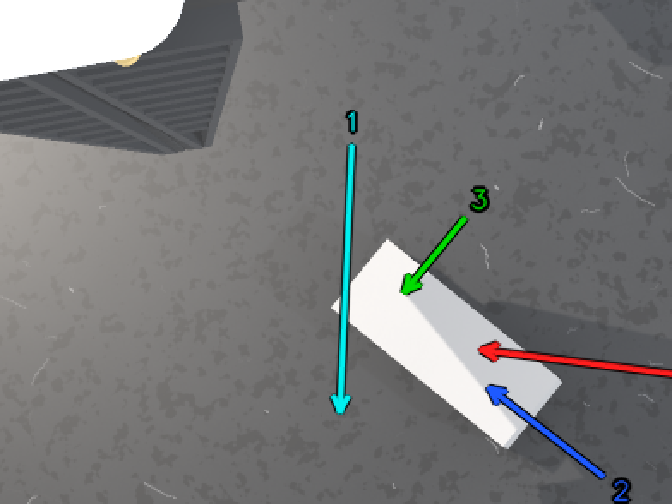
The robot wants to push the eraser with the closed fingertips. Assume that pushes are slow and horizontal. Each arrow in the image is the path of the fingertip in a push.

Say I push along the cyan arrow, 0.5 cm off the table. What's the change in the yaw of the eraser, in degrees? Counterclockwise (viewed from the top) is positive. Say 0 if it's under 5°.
34
